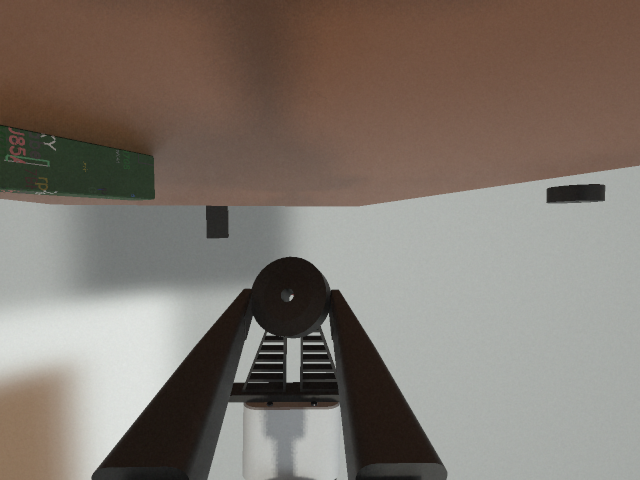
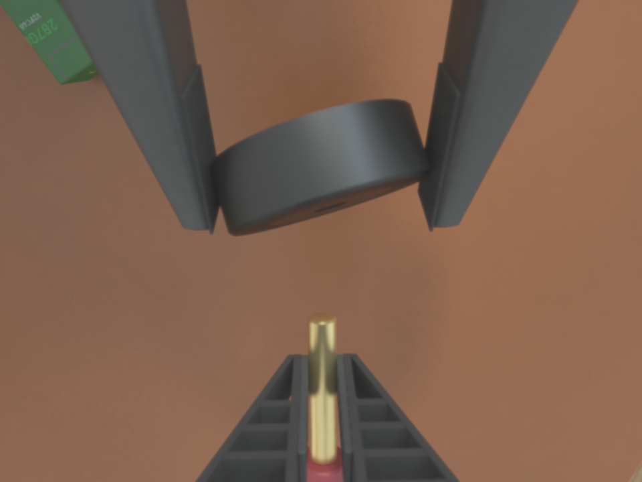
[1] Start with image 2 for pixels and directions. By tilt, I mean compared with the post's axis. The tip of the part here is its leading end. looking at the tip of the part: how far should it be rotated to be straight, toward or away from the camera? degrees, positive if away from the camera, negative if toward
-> +12°

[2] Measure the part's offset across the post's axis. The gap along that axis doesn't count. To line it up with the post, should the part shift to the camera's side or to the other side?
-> the other side

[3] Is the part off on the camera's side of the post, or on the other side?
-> the camera's side

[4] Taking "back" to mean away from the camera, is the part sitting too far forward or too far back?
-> too far forward

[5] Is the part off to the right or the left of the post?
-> It's off to the right.

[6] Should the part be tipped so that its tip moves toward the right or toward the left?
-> Its tip should move toward the left.

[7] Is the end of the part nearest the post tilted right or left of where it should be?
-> right
